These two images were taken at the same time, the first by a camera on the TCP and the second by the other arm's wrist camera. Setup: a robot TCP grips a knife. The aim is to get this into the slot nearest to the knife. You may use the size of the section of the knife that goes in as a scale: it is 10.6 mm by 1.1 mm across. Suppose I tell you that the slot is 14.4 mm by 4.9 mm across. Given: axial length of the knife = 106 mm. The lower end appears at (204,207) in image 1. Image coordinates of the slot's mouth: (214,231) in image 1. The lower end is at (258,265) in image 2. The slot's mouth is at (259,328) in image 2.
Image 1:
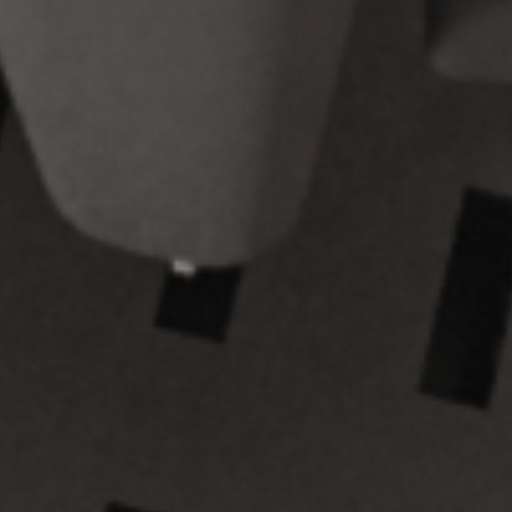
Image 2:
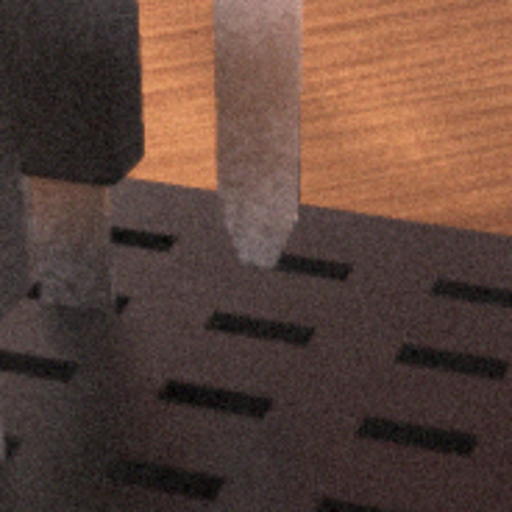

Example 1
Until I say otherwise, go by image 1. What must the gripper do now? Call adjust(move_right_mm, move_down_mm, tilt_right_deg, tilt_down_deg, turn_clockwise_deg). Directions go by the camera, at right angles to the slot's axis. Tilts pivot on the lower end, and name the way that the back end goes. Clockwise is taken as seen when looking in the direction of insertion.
adjust(0.7, 0.1, 0, 0, 0)
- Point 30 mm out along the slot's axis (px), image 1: (219,153)
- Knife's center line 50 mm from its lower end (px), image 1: (207,32)
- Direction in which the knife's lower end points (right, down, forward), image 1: [-0.01, 0.22, 0.97]
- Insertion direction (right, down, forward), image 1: [-0.01, 0.22, 0.98]
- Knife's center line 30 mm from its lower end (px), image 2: (257,34)
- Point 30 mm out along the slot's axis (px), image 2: (259,110)
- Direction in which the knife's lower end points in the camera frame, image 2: [0.00, 0.75, 0.66]
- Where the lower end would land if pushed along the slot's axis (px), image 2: (258,331)
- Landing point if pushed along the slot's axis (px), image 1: (204,229)
